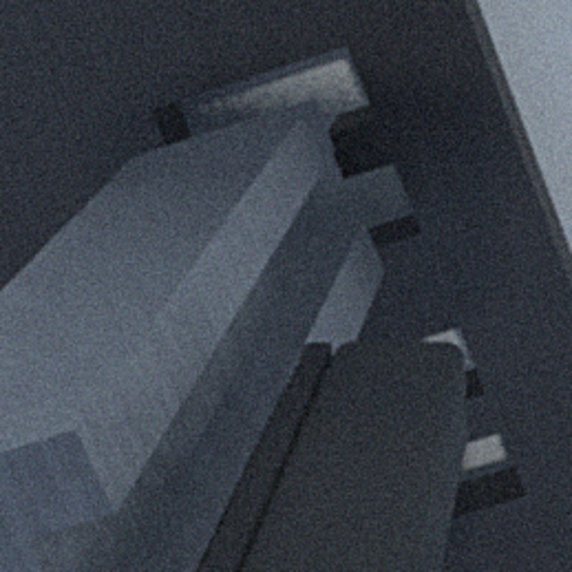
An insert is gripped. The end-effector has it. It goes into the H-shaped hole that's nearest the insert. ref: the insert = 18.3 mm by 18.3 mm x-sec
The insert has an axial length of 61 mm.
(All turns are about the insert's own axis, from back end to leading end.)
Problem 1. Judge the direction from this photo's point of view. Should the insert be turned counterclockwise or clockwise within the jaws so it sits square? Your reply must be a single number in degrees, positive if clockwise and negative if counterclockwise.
18
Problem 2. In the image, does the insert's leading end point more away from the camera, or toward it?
away
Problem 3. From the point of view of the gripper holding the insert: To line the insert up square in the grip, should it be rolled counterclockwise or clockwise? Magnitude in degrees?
18° clockwise
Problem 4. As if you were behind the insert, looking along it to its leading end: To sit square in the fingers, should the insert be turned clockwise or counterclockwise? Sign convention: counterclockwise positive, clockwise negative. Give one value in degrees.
-18
